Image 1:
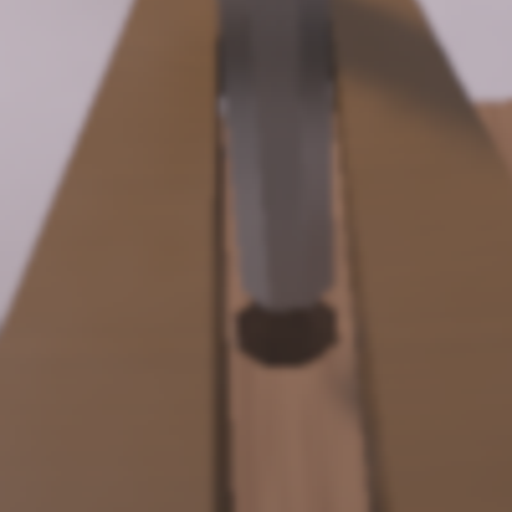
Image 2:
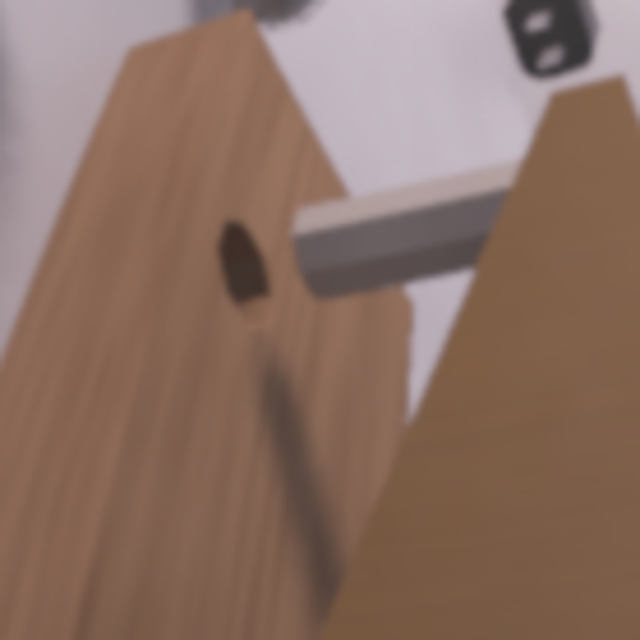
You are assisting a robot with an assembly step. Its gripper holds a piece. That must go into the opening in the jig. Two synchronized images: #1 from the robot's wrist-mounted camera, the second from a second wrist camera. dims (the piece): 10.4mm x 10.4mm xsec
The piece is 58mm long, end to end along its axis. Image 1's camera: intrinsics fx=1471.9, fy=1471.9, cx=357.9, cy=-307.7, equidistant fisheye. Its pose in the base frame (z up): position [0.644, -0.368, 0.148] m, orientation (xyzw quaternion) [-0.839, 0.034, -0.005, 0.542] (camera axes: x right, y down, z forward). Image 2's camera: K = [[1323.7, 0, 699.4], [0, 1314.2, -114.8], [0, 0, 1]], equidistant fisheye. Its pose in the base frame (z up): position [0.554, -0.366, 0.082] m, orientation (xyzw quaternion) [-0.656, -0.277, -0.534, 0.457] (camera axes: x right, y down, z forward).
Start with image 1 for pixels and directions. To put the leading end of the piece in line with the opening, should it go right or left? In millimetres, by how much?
left, 0.7 mm

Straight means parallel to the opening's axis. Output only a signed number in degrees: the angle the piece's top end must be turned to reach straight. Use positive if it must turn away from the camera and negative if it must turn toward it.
3

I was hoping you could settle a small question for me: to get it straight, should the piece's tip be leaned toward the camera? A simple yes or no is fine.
Yes
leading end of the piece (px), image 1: [287, 274]
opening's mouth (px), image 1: [286, 327]
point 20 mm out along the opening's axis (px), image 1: [274, 204]
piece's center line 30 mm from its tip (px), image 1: [276, 77]
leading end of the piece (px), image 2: [312, 255]
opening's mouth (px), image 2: [246, 273]
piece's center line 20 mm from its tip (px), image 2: [479, 219]
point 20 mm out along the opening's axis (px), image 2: [407, 230]
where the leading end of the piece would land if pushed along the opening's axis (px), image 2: [250, 271]
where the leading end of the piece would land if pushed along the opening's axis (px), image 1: [291, 321]
